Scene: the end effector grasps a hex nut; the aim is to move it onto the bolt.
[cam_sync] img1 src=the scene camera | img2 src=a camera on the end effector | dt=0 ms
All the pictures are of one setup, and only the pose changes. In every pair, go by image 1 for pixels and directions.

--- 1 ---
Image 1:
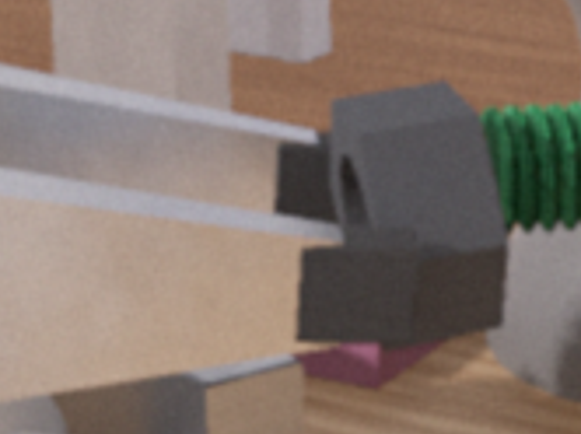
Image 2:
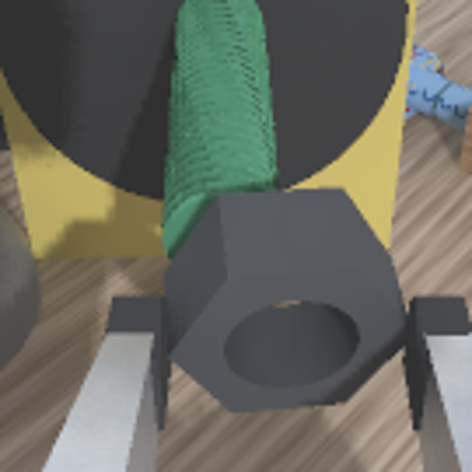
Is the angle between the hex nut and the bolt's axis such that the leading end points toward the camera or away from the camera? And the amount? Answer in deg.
away, 2 degrees

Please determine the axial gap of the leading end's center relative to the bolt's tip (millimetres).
3.8 mm

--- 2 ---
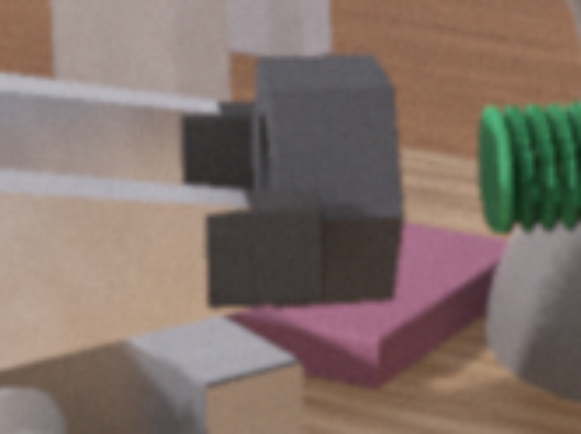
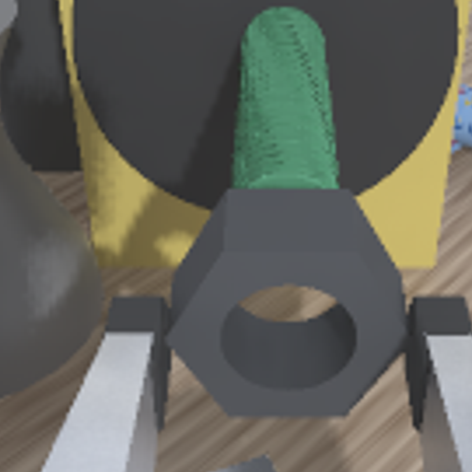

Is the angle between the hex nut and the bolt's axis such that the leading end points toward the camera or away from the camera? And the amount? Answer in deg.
0 degrees

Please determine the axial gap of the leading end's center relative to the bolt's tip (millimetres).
15.3 mm

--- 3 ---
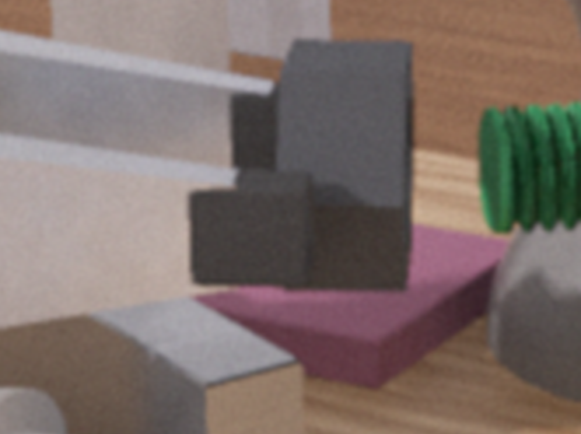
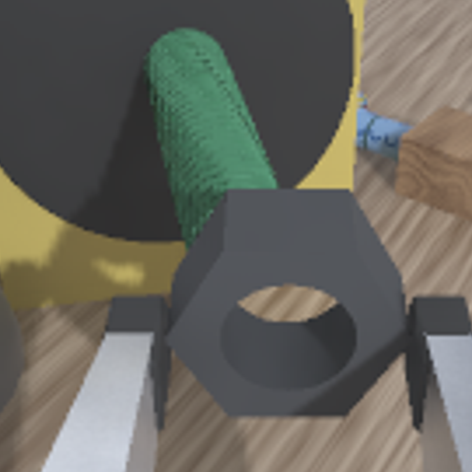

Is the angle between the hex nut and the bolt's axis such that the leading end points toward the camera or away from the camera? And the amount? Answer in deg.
toward, 11 degrees

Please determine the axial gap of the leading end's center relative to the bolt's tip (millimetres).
12.4 mm

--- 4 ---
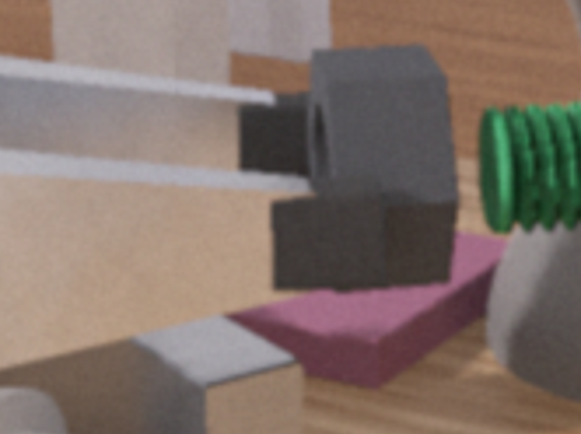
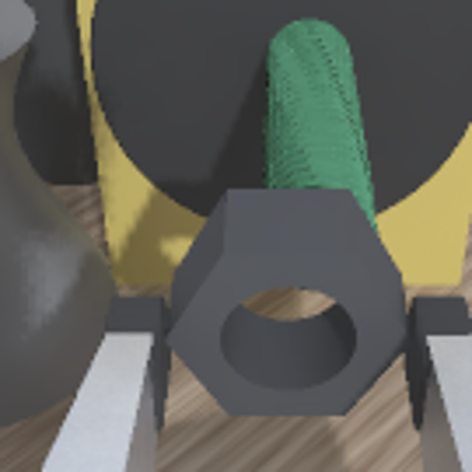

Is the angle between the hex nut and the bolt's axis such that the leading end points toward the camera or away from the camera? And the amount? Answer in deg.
0 degrees

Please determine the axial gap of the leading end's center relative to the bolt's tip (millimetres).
6.5 mm
